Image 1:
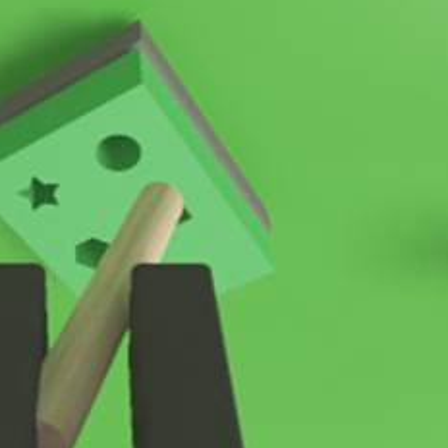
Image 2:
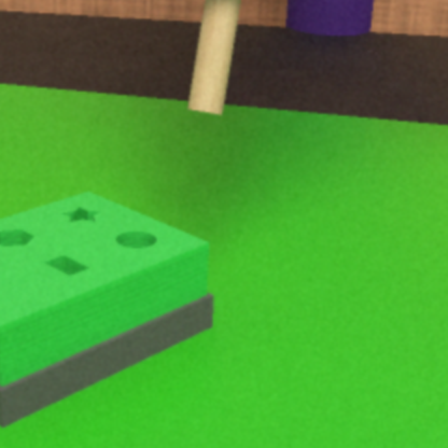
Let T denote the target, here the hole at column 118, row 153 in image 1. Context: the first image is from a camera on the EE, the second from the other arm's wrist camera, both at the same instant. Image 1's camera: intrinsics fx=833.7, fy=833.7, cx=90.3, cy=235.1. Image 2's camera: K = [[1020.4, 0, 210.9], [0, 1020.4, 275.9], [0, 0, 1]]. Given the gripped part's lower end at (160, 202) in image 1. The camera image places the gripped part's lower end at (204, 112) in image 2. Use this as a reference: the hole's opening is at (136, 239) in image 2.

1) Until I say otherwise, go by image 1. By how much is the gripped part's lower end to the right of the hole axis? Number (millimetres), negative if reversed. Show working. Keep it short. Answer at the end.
Tip at (160, 202), hole at (118, 153)
Gap along the axis ≈ 34.7 mm
Pushed straight in, it lands at (149, 95)
Its miss has a component of 35.1 px to the right
Scale that way ≈ 4.65 px/mm
Offset = 35.1 / 4.65 = 7.5 mm
Final answer: 7.5

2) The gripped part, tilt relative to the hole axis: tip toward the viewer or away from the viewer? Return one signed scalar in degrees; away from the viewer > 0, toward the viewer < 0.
14

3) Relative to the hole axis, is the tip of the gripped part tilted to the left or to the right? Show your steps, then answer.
Tip at (160, 202)
50 mm back along its center line: (72, 375)
If it were straight, that would be at (183, 441)
The difference has a component of 105.1 px to the left
At about 7.61 px/mm, that's 105.1 / 7.61 = 13.8 mm
Its rear end leans asin(13.8 / 50) = 16° that way, so its tip points to the right
Final answer: Right

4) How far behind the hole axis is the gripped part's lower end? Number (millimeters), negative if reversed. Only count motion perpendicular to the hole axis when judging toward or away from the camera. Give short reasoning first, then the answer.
Image 1: tip at (160, 202), hole at (118, 153)
Image 2: tip at (204, 112), hole at (136, 239)
Let g be the gap along the axis, d the offset away from image 1's camera, and s the offset to the right in image 1
s ≈ 7.5 mm
In image 1 it looks 9.0 mm out along the axis: 0.6 g + 0.8 d - 0.03 s = 9.0
In image 2 it looks 30.3 mm out along the axis: 0.91 g - 0.11 d - 0.39 s = 30.3
Solving: g = 34.8 mm, d = -14.5 mm
Final answer: -14.5
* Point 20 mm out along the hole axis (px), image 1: (120, 212)
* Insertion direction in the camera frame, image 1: [0.00, -0.67, 0.74]
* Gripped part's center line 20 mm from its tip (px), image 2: (218, 27)
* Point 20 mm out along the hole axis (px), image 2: (137, 164)
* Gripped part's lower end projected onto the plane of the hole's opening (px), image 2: (199, 246)
